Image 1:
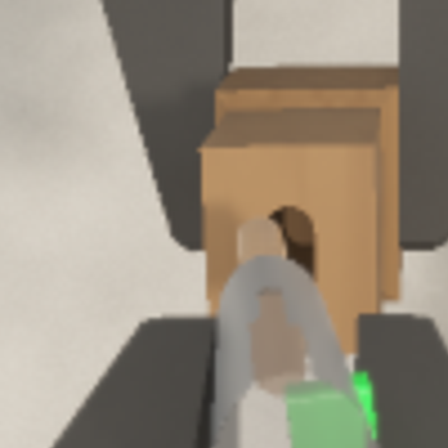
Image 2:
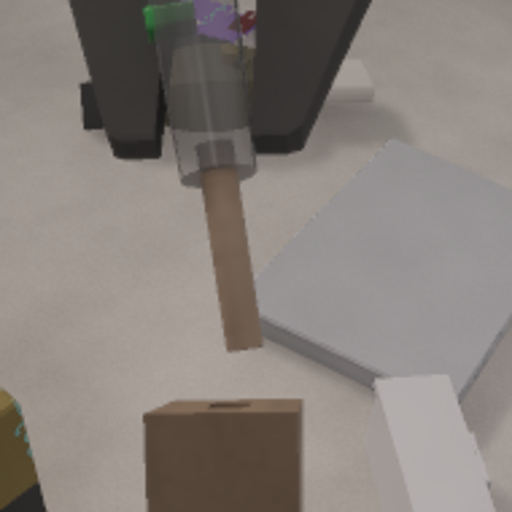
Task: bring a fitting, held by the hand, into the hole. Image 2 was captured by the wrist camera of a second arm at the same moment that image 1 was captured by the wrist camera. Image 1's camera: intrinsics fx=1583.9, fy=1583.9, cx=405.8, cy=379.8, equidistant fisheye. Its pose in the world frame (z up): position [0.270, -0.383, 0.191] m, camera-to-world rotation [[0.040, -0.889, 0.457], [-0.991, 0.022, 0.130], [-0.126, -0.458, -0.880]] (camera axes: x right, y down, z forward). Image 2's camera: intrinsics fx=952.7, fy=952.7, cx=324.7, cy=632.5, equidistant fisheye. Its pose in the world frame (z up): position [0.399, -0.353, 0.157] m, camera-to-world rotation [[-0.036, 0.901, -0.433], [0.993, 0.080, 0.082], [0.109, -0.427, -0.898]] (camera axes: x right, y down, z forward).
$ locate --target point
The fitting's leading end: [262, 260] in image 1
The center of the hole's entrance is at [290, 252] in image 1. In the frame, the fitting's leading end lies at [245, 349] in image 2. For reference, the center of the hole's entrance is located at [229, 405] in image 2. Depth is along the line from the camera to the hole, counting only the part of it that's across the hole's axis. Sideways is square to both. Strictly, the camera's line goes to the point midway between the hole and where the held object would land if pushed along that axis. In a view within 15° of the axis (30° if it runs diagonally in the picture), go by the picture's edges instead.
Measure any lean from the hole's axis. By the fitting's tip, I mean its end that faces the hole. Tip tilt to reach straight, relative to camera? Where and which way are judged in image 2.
2° away from the camera.

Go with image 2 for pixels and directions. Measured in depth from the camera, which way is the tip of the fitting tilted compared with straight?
Toward the camera

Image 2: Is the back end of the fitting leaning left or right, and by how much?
Left, 8°

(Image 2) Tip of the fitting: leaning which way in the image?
Right

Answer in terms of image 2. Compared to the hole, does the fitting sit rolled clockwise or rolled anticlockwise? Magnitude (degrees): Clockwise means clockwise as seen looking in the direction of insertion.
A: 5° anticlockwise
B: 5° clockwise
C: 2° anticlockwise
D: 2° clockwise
A

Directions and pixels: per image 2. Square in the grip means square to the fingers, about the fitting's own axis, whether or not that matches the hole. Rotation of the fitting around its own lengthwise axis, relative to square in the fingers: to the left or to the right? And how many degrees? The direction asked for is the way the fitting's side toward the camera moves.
5° right

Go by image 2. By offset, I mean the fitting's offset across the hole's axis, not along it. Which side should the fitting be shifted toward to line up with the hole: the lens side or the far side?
the far side

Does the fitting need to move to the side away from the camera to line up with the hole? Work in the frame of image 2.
Yes
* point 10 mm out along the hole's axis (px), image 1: [279, 285]
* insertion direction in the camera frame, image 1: [0.01, -0.33, 0.94]
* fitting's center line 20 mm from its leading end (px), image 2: [215, 156]
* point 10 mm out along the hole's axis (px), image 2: [228, 306]
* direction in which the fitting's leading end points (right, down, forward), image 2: [0.14, 0.95, 0.29]
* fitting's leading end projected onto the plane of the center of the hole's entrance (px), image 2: [245, 405]
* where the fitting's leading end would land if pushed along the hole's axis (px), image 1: [269, 242]

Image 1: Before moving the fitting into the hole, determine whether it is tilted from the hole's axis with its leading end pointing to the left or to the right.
left
